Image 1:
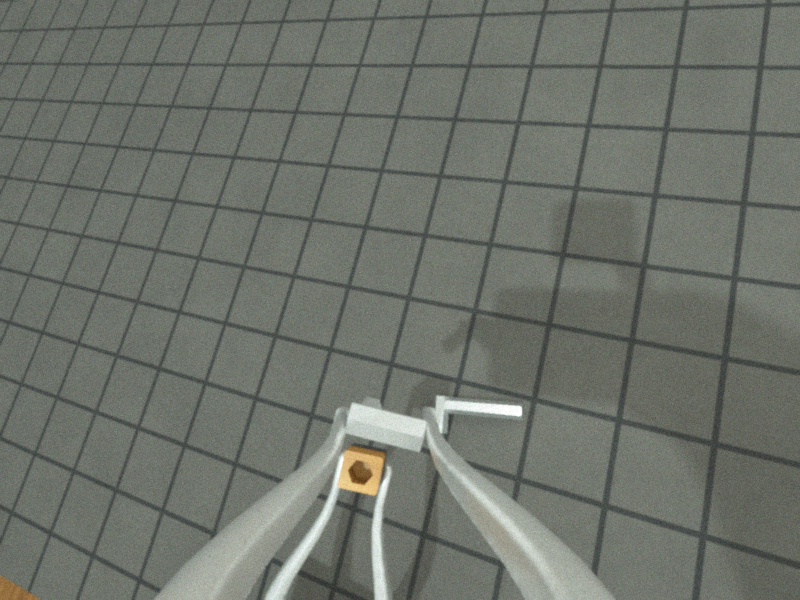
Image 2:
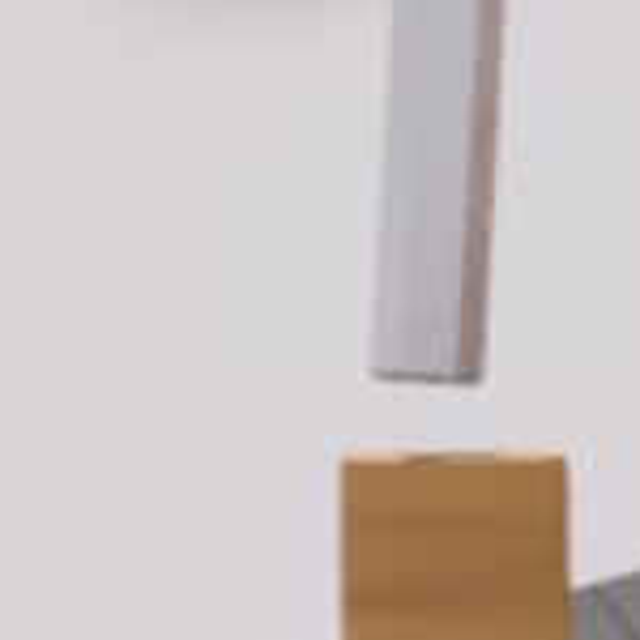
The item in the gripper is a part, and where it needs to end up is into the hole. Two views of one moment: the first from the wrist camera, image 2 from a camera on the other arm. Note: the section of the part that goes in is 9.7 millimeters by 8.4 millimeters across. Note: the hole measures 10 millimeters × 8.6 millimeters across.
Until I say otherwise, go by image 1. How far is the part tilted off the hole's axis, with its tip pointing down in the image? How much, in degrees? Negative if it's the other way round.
-0.7
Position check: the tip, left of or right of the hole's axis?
right
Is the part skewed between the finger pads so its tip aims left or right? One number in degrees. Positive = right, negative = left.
0.0
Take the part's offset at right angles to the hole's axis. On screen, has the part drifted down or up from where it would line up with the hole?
Up
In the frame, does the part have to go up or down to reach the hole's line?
It has to go down in the frame.
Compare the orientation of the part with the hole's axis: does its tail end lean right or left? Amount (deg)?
4.2° right
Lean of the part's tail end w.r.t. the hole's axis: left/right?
right
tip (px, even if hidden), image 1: (370, 408)
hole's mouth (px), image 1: (360, 472)
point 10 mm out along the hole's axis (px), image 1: (356, 477)
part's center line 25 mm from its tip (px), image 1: (368, 414)
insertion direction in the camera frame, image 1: [0.04, 0.18, 0.98]
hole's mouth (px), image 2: (448, 455)
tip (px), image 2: (425, 383)
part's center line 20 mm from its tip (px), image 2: (440, 147)
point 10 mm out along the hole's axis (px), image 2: (446, 314)
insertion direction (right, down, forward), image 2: [0.01, 1.00, -0.09]
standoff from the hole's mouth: 5.2 mm
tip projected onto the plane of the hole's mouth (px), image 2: (426, 444)
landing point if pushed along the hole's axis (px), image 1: (372, 408)
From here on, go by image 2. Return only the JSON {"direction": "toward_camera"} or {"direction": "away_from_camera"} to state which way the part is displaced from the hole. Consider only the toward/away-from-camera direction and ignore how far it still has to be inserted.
{"direction": "away_from_camera"}
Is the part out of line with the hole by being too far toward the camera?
No
